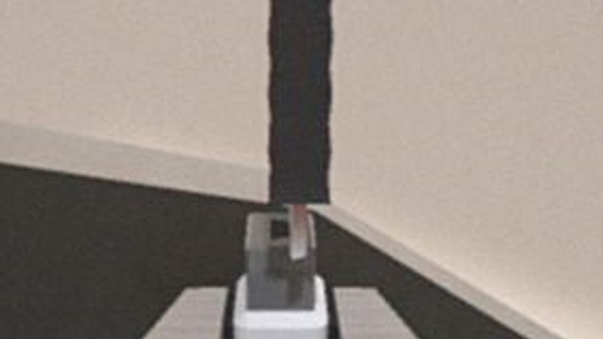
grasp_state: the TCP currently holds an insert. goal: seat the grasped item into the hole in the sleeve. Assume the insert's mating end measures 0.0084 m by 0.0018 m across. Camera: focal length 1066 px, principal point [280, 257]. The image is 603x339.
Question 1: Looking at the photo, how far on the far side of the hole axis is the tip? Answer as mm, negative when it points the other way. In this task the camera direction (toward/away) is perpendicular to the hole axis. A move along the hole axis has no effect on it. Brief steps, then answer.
Tip at [298, 249], hole at [280, 228]
Gap along the axis ≈ 1.1 mm
Pushed straight in, it lands at [298, 258]
Its miss has a component of 29.6 px closer to the camera
Scale that way ≈ 2.52 px/mm
Offset = 29.6 / 2.52 = 11.7 mm
So: -11.7

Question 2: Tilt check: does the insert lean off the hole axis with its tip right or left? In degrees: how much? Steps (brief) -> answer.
Tip at [298, 249]
20 mm back along its center line: [299, 72]
If it were straight, that would be at [299, 72]
The difference has a component of 0.0 px right
At about 9.31 px/mm, that's 0.0 / 9.31 = 0.0 mm
Its tail end leans asin(0.0 / 20) = 0° that way
So: 0°

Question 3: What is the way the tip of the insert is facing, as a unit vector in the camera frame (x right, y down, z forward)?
[0.00, 0.95, 0.31]

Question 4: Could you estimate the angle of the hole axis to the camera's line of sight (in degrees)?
73°

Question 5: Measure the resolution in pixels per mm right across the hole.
8.1

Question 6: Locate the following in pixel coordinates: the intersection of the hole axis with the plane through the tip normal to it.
[280, 220]

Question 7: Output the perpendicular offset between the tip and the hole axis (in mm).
11.9 mm
